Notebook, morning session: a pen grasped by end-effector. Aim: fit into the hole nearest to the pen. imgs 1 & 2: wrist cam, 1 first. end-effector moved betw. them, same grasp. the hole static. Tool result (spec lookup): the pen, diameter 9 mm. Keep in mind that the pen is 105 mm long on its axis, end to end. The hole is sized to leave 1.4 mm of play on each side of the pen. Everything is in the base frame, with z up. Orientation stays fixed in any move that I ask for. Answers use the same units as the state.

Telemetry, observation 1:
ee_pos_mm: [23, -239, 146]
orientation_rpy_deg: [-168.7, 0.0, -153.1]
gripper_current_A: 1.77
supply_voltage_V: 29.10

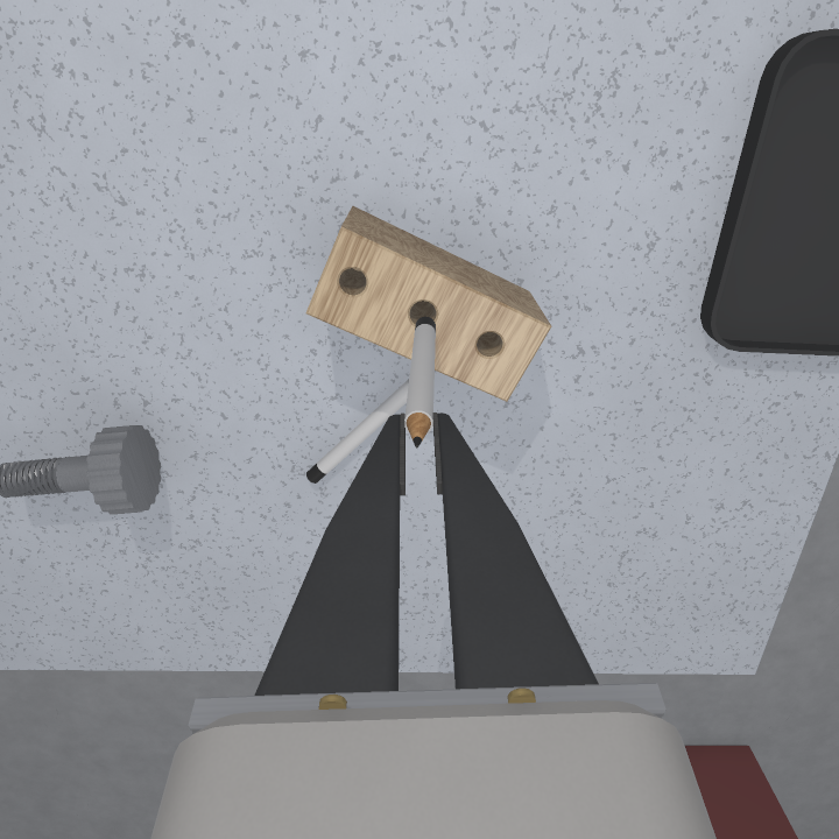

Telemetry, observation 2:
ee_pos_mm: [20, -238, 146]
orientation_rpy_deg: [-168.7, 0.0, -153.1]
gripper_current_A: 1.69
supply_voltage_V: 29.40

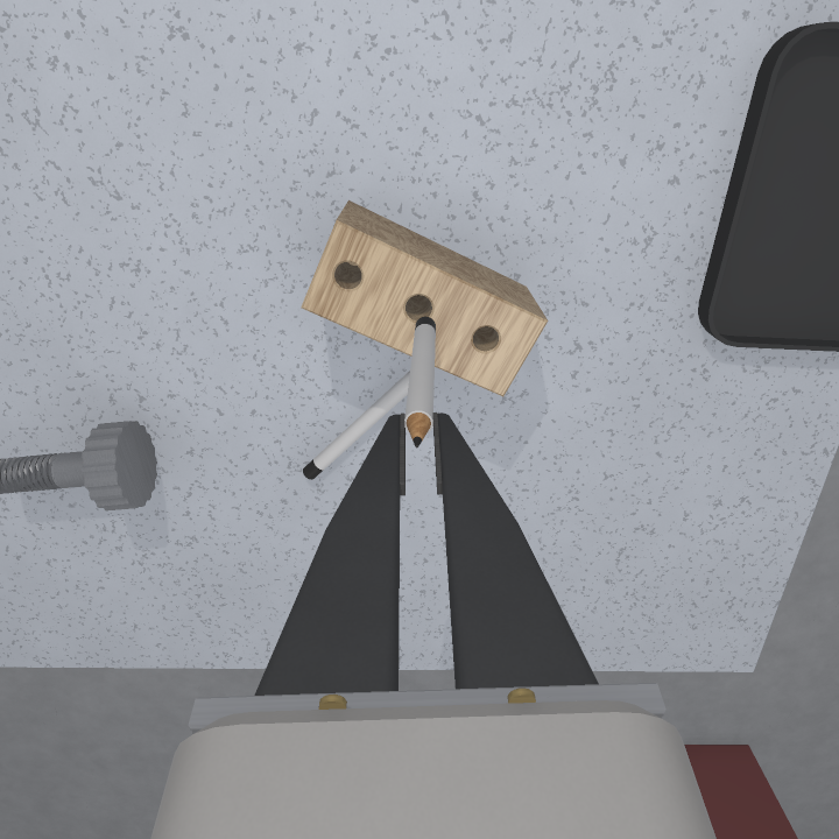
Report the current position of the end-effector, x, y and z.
[20, -238, 146]
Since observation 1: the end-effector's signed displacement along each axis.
[-3, 1, 0]
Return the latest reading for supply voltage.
29.40 V
